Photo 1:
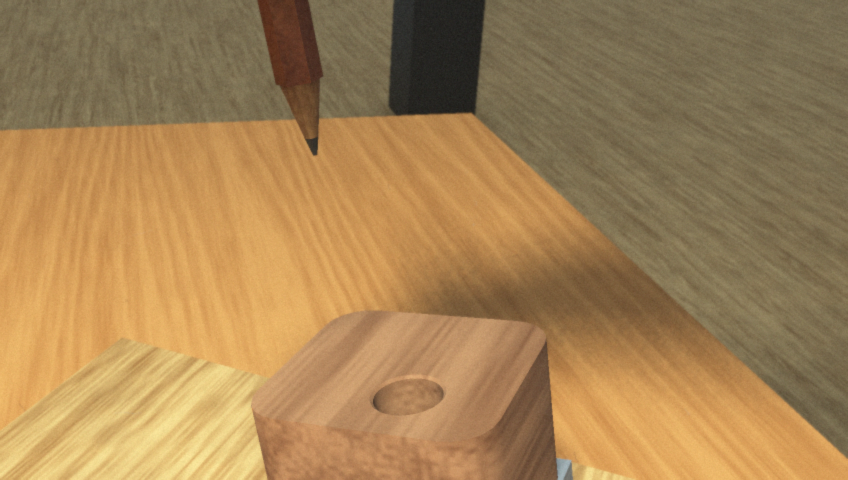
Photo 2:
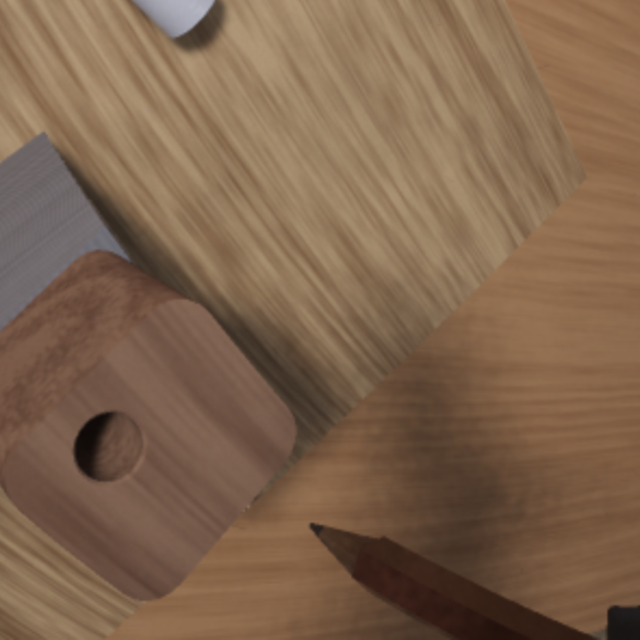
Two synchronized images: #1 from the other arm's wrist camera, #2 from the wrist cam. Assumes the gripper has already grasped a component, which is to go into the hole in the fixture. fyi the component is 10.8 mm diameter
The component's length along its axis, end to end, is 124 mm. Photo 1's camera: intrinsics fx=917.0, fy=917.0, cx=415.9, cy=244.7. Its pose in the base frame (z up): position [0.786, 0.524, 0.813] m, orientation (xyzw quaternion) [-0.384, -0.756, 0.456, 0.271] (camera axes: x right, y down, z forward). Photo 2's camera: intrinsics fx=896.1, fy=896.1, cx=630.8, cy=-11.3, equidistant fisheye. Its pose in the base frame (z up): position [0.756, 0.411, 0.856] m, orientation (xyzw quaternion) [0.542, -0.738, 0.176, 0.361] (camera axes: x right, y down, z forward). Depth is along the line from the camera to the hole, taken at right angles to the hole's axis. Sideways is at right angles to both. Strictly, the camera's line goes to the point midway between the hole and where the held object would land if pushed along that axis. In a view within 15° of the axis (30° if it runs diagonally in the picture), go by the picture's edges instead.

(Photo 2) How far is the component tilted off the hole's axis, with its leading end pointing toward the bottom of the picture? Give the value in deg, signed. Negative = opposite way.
1
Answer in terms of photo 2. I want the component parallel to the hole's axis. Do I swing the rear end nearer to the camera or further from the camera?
Further
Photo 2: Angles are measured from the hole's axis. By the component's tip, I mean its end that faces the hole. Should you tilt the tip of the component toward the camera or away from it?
toward
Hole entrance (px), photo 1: (407, 394)
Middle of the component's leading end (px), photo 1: (315, 154)
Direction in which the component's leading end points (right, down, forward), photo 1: [0.16, 0.91, 0.38]
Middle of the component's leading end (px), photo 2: (311, 525)
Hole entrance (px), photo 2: (110, 448)
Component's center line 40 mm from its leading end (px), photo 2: (474, 617)
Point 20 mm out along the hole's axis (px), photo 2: (151, 486)
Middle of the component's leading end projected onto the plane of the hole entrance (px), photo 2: (147, 403)
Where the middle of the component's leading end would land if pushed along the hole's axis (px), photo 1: (355, 390)
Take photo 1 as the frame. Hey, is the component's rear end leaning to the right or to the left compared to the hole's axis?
Left
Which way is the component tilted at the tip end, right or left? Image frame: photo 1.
Right
